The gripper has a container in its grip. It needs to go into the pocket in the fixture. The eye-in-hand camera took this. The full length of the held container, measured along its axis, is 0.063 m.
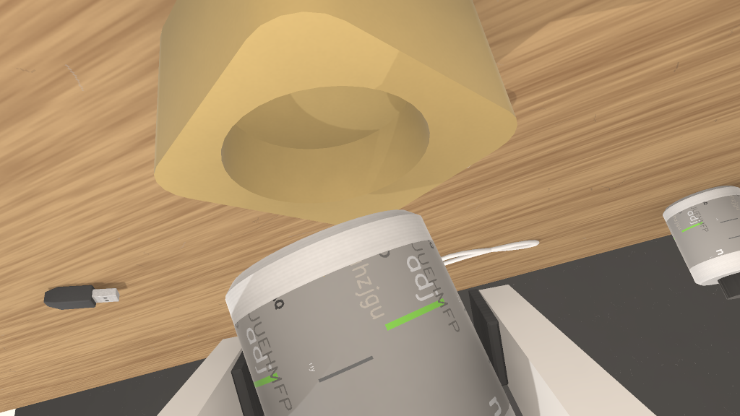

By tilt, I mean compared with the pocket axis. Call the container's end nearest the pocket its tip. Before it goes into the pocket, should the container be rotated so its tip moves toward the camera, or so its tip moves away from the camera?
It should be rotated so its tip moves away from the camera.
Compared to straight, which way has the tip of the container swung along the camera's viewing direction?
Toward the camera
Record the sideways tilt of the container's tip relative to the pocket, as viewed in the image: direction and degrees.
Left, 14°
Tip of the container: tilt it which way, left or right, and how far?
14° to the right
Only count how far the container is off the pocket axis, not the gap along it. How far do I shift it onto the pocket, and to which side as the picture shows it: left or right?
3.8 mm to the right
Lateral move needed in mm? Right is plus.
3.8 mm
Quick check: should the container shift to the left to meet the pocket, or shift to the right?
It should shift to the right.
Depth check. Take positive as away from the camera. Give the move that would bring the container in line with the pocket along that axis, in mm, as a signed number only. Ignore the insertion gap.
-6.4
